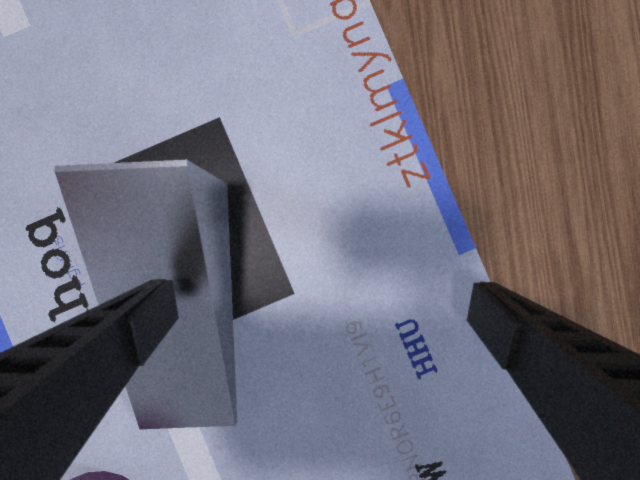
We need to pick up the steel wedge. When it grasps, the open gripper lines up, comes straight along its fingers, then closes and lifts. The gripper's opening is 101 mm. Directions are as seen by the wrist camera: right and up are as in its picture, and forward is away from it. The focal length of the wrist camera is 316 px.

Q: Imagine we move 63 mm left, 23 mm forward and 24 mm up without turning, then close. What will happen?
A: It's held firmly, and lifts cleanly.

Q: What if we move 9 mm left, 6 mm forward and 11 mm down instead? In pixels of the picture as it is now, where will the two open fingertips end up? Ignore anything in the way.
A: (159, 326) and (437, 328)

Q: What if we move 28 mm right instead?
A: (257, 298) and (551, 301)
